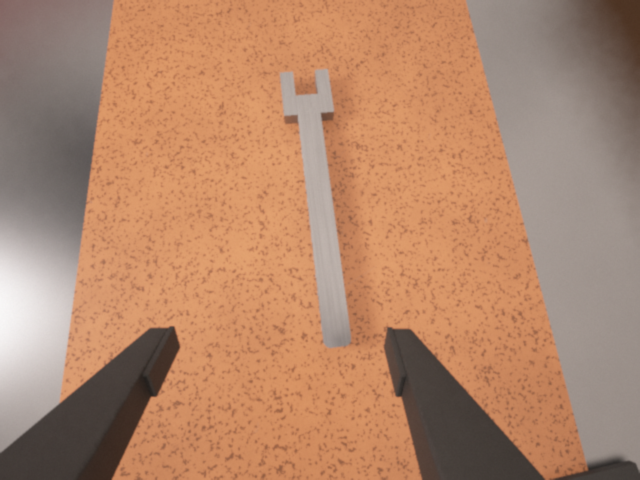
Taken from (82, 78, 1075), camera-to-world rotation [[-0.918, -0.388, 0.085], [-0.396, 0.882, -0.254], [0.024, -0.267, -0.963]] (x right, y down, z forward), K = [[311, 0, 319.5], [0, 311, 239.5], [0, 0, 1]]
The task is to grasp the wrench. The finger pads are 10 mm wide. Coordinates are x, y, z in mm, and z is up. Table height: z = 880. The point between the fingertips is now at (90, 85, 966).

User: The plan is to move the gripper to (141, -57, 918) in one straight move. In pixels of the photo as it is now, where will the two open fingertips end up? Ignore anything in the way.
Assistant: (256, 75) and (369, 78)

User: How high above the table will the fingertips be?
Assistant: 38 mm

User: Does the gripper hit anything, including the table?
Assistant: No

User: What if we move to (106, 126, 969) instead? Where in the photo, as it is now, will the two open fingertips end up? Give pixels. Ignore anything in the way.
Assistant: (55, 446) and (289, 445)
